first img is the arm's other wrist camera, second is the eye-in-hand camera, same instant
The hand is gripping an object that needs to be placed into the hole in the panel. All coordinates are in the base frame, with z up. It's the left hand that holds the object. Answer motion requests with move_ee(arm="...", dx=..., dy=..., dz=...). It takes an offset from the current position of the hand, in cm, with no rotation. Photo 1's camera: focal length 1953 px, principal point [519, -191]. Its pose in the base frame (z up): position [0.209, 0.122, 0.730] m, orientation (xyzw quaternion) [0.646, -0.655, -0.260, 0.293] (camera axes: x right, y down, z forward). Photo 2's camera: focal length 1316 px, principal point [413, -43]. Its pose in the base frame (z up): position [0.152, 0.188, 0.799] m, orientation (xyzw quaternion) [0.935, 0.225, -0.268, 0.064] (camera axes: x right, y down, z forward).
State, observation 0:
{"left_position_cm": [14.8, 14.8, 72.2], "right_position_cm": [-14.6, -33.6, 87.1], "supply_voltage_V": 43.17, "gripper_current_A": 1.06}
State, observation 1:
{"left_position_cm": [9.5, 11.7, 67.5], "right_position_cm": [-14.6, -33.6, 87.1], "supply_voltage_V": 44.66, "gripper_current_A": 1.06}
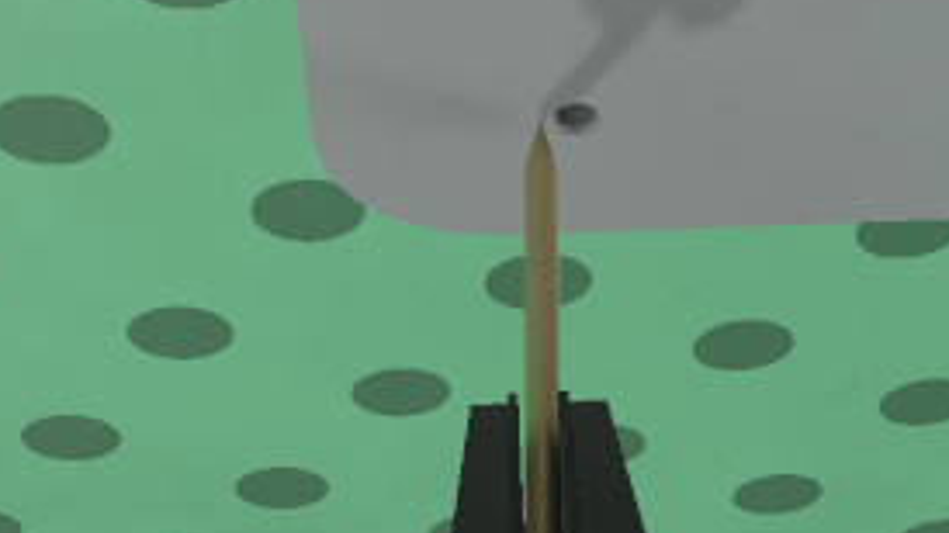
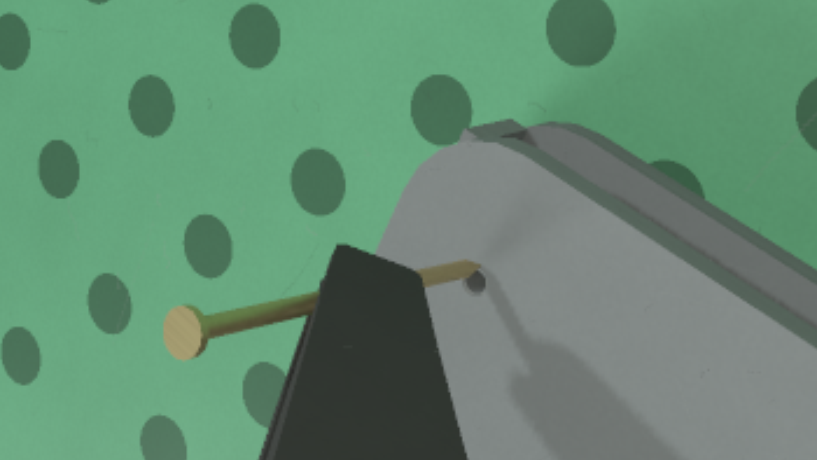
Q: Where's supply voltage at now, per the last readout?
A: 44.66 V
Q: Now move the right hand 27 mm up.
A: move_ee(arm="right", dx=0.0, dy=0.0, dz=2.7)
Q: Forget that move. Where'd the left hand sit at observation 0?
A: [14.8, 14.8, 72.2]
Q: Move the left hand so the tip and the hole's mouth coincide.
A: move_ee(arm="left", dx=0.0, dy=-0.2, dz=0.0)
